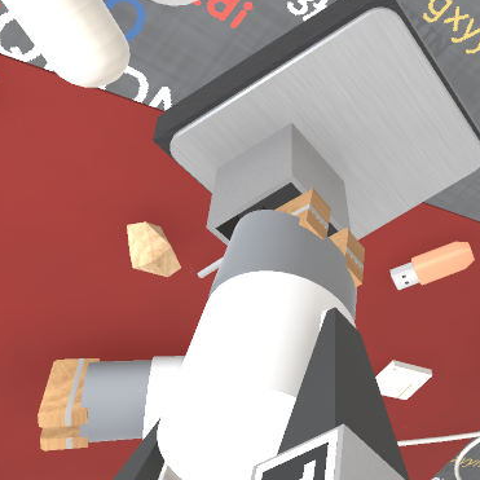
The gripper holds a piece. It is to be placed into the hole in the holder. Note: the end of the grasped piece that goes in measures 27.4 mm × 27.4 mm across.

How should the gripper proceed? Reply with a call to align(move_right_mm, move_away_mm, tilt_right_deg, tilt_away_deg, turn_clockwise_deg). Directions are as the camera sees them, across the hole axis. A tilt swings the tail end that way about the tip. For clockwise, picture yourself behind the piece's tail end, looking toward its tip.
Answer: align(-7.0, 3.5, 9, 3, 0)
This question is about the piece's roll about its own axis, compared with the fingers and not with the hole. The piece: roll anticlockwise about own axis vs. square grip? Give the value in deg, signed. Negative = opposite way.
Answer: 0.0
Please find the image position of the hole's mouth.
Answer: [281, 232]
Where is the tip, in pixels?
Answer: [304, 236]
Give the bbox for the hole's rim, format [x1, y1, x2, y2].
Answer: [216, 187, 343, 274]
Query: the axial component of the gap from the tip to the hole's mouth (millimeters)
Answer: 6
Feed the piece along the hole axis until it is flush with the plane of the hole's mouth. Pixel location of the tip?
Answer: [303, 223]
